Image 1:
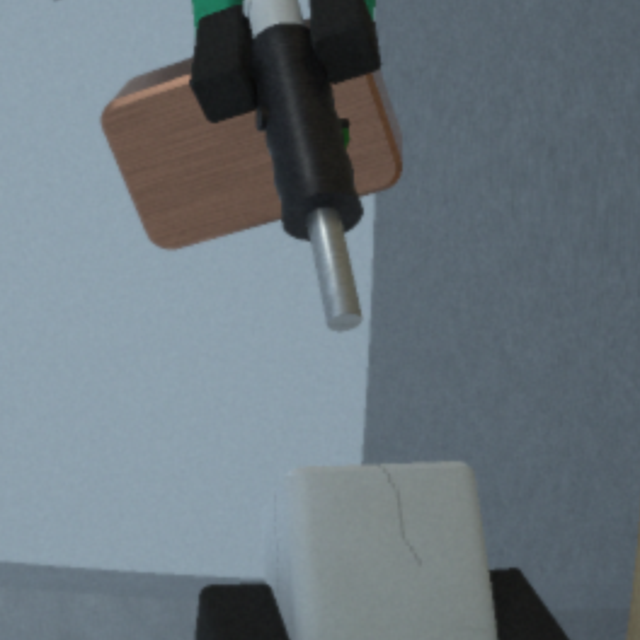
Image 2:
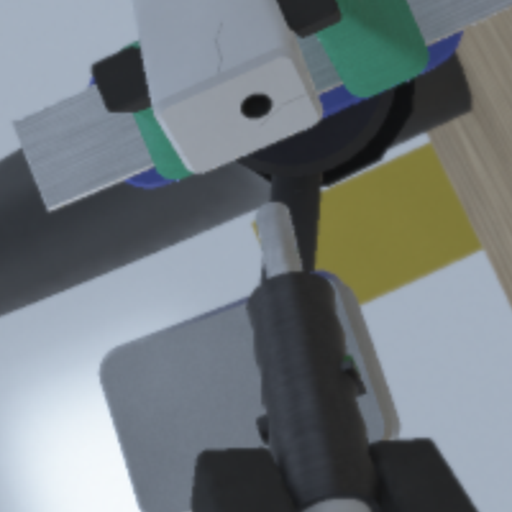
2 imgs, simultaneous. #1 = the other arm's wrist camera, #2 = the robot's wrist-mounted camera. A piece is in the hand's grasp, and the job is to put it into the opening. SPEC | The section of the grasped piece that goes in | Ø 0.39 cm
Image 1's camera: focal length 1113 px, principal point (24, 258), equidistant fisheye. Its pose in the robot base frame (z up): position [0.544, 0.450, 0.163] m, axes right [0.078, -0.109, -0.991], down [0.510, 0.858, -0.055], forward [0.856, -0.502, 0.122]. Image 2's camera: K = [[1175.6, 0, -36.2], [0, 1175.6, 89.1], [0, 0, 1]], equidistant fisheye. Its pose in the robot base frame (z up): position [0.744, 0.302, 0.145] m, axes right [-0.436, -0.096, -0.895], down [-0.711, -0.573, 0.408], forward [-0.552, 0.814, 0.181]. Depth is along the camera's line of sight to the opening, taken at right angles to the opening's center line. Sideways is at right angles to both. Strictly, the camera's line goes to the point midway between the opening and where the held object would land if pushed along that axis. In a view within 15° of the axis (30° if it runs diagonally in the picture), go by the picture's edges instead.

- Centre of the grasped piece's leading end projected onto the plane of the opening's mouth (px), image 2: (242, 110)
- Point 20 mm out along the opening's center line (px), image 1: (359, 309)
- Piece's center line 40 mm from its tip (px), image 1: (284, 51)
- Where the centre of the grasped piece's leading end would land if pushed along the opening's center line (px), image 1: (367, 488)
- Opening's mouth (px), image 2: (256, 106)
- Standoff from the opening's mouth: 18.6 mm
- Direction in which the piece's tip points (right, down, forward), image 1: [0.02, 0.83, -0.56]
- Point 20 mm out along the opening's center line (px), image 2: (289, 218)
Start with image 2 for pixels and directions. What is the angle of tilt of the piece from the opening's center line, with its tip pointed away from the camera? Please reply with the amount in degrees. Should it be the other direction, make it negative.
+3.0
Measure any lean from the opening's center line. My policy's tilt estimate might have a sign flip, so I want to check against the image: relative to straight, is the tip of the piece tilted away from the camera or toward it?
The tip is tilted away from the camera.
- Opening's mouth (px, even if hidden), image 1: (384, 486)
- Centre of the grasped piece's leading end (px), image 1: (344, 322)
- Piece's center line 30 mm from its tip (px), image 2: (315, 426)
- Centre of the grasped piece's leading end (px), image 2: (272, 214)
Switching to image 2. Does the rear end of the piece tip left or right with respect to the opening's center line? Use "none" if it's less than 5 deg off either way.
none
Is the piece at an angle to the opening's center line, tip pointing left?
No
